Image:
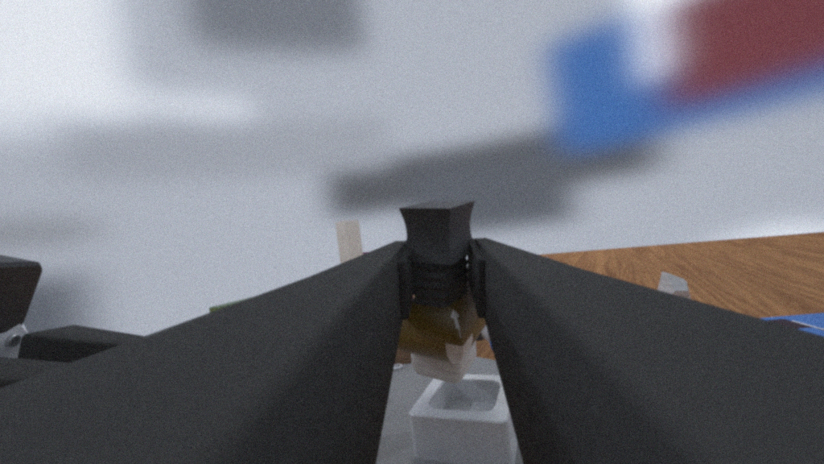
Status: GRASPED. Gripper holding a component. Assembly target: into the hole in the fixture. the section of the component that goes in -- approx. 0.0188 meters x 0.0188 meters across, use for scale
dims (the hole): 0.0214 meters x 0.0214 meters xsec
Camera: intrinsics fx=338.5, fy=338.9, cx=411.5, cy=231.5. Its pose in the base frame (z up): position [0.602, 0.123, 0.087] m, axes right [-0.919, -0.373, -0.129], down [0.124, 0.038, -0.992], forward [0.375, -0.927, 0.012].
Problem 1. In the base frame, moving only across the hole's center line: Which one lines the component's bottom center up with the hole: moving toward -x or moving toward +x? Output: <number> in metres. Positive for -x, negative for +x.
0.0067

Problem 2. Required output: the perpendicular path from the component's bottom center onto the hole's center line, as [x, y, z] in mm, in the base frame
[-6.7, 1.1, 0.0]

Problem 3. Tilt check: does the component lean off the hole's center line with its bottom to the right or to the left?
Left

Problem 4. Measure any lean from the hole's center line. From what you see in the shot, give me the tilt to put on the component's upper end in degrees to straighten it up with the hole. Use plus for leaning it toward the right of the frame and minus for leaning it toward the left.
-5°

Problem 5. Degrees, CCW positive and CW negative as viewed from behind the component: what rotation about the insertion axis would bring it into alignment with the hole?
7°

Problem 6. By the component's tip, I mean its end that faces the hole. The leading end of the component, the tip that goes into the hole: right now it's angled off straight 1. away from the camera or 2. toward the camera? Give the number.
1

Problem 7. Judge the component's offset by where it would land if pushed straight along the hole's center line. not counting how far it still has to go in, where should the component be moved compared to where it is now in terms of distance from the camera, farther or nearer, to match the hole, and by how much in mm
nearer, 3.1 mm

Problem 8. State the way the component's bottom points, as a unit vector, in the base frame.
[0.14, -0.14, -0.98]

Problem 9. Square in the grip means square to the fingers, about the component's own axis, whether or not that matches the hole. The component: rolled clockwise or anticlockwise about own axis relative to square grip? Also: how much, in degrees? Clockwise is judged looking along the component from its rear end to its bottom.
24° clockwise

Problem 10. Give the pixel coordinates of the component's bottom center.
x=444, y=366

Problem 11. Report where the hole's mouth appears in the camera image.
x=465, y=393

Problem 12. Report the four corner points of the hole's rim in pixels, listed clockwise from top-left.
x=445, y=378, x=501, y=380, x=492, y=412, x=426, y=407

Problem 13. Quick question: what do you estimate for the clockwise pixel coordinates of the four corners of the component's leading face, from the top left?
x=433, y=350, x=474, y=359, x=458, y=385, x=413, y=373

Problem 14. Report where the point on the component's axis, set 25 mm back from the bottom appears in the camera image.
x=442, y=299

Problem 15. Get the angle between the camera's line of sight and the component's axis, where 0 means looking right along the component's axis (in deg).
58

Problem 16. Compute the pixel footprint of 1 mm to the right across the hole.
2.9

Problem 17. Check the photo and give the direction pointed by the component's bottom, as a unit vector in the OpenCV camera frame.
[0.05, 0.98, 0.17]

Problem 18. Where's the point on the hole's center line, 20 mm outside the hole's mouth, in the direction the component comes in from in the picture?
x=458, y=335

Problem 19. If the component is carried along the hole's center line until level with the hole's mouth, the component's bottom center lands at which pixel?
x=448, y=391

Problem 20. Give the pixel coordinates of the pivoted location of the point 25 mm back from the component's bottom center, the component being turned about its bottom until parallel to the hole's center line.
x=435, y=296

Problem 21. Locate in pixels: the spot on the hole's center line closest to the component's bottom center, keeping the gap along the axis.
x=462, y=367
